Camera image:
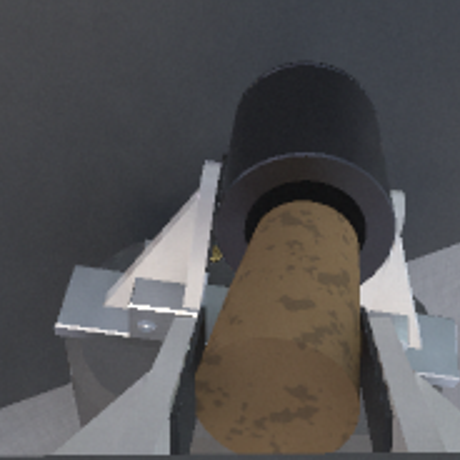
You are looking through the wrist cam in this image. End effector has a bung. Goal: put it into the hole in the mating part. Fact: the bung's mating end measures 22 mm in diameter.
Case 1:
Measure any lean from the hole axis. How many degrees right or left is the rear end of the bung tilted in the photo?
6° left.

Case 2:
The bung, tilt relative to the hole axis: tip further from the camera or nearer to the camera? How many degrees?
Further, 3°

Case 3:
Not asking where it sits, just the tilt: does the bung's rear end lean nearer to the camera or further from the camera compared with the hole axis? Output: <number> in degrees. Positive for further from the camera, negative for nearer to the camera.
-3

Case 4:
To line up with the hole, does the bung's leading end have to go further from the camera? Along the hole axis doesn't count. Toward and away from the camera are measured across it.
No

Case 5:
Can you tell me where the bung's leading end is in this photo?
(305, 246)

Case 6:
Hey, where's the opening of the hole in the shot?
(305, 232)

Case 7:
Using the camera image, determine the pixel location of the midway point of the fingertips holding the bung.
(282, 339)

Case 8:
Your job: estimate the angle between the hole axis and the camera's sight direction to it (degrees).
36°

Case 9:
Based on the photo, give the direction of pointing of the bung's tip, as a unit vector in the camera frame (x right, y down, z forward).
[0.10, -0.42, 0.90]

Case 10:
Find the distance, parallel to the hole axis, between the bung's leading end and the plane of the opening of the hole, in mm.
1.4 mm

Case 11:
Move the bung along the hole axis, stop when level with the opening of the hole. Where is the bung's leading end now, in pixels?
(305, 242)

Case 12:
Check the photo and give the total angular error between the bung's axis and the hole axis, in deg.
7°
